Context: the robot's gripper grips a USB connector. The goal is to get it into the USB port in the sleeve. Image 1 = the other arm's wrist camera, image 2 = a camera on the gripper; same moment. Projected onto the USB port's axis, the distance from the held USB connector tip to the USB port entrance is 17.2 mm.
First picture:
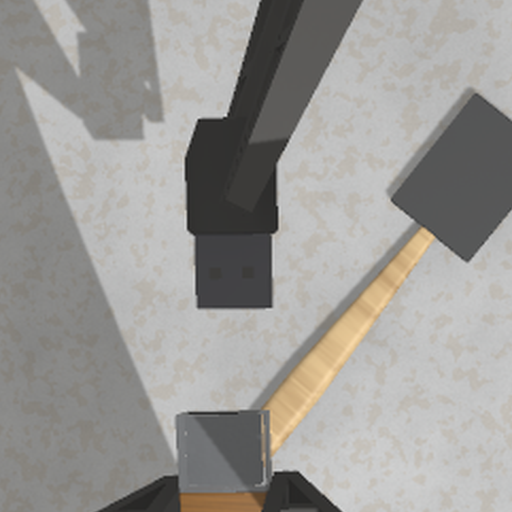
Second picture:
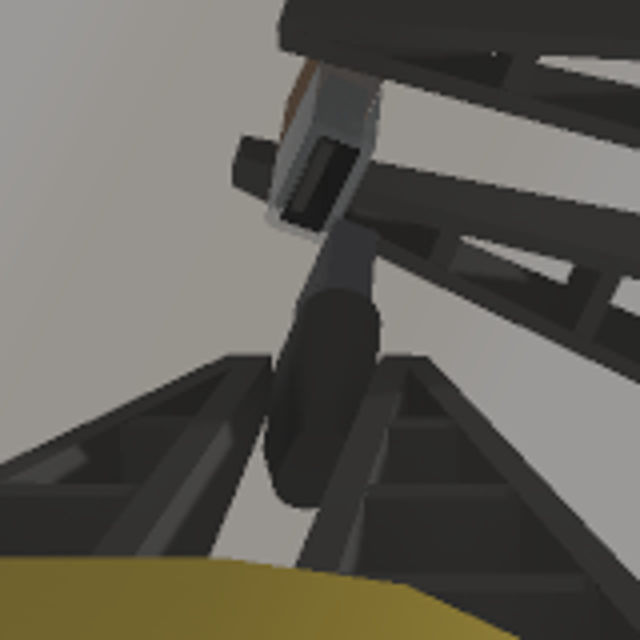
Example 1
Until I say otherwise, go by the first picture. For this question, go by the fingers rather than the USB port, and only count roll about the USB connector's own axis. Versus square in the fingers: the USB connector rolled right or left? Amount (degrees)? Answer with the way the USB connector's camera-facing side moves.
left, 23.8°
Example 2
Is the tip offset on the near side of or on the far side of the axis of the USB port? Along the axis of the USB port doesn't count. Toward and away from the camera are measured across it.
near side
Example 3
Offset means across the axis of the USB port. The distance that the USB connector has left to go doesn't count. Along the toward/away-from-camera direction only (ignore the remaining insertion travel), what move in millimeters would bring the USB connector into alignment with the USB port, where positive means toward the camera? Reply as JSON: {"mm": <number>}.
{"mm": -2.6}
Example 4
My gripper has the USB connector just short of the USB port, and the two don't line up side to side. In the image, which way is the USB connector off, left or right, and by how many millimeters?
Right, 2.8 mm
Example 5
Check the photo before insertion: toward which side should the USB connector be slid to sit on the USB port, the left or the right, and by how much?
The left, 2.8 mm
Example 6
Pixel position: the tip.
(235, 308)
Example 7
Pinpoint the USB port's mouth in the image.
(223, 412)
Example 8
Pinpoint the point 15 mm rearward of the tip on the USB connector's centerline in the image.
(232, 214)
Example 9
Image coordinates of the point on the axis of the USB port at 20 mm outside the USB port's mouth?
(217, 292)
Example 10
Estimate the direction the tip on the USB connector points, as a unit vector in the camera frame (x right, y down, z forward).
[0.01, 0.99, 0.15]
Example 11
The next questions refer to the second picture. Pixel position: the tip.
(336, 267)
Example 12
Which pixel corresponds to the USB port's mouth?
(319, 185)
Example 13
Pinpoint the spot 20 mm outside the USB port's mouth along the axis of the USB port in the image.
(302, 301)
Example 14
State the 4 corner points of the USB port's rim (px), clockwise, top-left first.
(319, 134), (361, 150), (319, 234), (278, 219)
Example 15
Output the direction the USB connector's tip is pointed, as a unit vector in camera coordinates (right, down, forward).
[-0.03, -0.65, 0.76]
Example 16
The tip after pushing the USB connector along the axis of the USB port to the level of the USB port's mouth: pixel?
(348, 169)
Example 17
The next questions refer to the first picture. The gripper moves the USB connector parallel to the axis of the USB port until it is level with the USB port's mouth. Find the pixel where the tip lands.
(239, 413)
